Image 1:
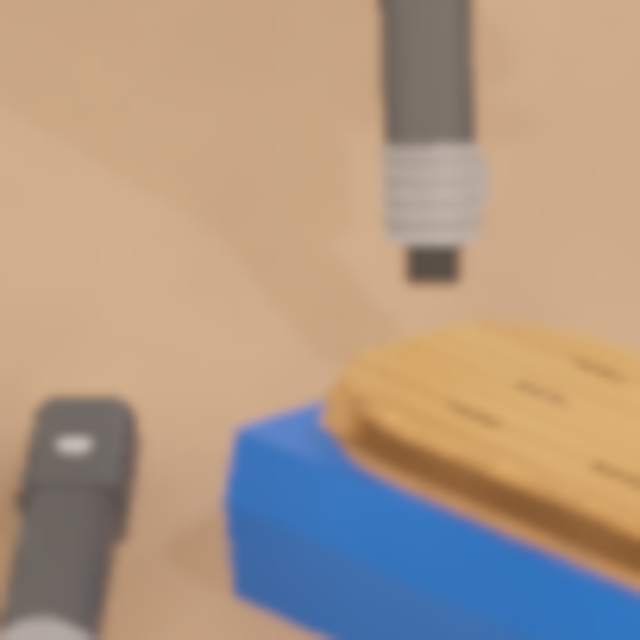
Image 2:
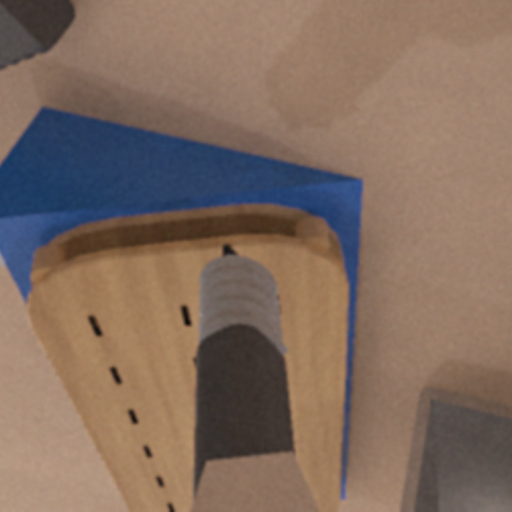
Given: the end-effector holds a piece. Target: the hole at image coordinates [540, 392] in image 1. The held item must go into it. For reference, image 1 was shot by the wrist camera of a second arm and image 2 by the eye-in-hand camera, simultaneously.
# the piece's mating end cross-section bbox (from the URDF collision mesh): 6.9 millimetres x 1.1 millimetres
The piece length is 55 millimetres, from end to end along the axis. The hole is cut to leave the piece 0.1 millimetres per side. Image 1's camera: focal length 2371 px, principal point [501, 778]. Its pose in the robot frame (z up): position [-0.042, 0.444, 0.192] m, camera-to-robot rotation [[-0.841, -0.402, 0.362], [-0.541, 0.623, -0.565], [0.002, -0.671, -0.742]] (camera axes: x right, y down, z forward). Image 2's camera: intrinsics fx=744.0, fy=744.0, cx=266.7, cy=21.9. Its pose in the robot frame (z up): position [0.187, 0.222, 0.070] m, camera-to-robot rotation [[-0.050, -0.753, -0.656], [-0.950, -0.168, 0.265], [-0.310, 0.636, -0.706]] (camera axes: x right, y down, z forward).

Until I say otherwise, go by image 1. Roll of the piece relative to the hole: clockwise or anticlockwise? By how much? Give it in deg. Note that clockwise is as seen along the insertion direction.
anticlockwise, 29°
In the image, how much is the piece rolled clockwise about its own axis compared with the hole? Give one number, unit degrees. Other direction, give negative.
-29
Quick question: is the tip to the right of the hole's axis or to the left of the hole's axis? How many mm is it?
left, 15 mm
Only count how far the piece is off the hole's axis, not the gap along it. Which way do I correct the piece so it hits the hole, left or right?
right
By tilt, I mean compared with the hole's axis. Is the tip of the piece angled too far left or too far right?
Too far right
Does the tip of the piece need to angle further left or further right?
Further left
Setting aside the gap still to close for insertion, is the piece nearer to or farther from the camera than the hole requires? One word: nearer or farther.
farther
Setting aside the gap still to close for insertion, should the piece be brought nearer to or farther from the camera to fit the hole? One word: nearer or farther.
nearer
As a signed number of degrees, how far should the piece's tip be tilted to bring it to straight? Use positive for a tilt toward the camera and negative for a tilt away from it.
-6°
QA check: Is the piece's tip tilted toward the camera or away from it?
The tip is tilted 6° toward the camera.
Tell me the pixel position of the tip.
[433, 283]
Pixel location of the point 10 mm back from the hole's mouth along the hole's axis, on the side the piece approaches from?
[560, 310]
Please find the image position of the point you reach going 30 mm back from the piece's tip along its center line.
[426, 25]
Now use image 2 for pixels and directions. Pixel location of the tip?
[237, 258]
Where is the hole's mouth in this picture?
[186, 316]
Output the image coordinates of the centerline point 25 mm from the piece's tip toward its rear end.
[244, 420]
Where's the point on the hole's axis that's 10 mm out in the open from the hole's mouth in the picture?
[186, 377]
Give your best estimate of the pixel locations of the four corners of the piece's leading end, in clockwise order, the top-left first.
[220, 245], [227, 241], [254, 271], [247, 275]
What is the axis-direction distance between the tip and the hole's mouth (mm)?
4 mm
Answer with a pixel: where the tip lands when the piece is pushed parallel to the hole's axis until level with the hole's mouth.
[235, 233]
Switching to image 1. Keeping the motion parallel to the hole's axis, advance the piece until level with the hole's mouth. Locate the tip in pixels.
[426, 316]
